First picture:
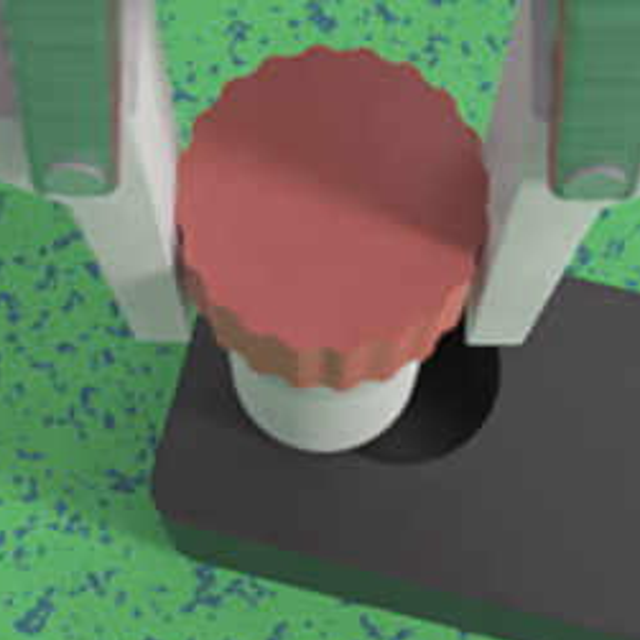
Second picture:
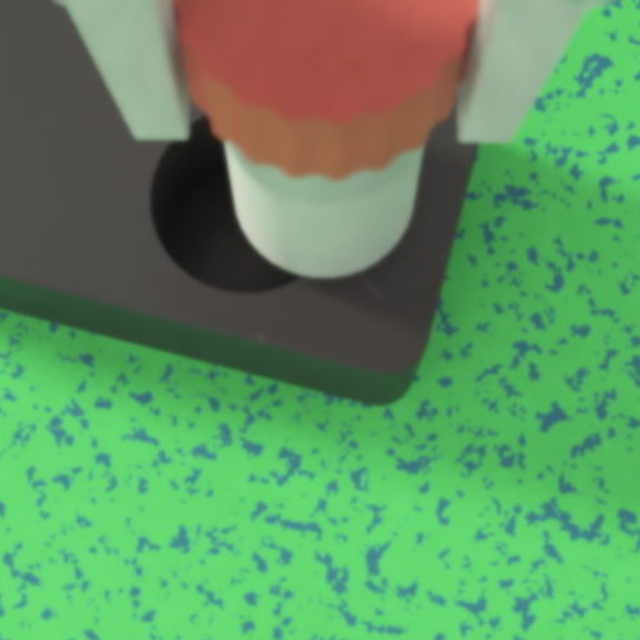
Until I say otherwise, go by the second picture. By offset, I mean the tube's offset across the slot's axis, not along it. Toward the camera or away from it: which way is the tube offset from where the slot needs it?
Toward
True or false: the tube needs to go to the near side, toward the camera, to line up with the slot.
False
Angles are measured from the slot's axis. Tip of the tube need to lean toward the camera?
No
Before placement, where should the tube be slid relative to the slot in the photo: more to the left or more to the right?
It should be slid more to the left.
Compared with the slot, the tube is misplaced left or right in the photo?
Right
